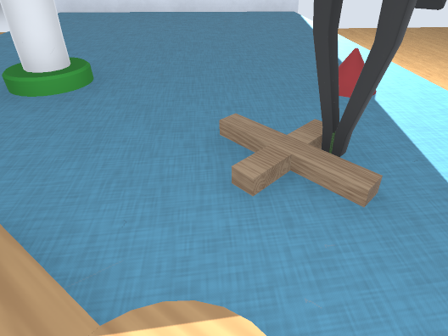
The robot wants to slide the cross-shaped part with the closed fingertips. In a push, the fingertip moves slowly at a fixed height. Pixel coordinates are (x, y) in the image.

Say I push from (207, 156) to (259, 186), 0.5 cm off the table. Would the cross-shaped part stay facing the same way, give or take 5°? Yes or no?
No
